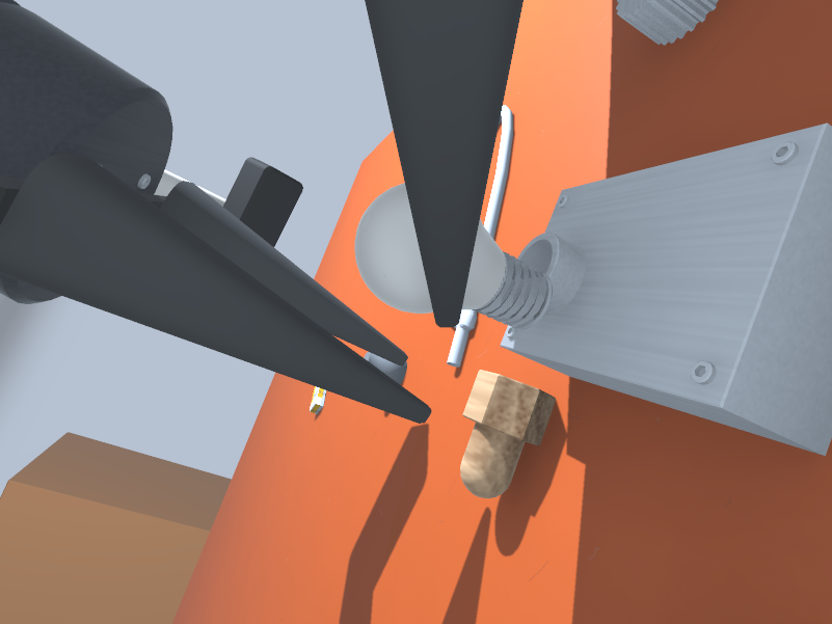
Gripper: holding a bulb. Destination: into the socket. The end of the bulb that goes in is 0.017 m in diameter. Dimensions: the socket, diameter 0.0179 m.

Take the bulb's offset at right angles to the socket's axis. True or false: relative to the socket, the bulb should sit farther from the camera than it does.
True
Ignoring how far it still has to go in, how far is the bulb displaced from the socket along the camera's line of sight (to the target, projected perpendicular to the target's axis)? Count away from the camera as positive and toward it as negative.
-15.4 mm
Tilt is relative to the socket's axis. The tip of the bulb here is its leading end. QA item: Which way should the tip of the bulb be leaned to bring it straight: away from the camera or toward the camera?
The tip should be leaned 9° toward the camera.
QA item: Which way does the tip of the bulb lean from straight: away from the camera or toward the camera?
The tip leans 9° away from the camera.
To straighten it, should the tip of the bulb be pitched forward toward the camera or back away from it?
The tip should be pitched forward toward the camera.
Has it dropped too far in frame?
Yes
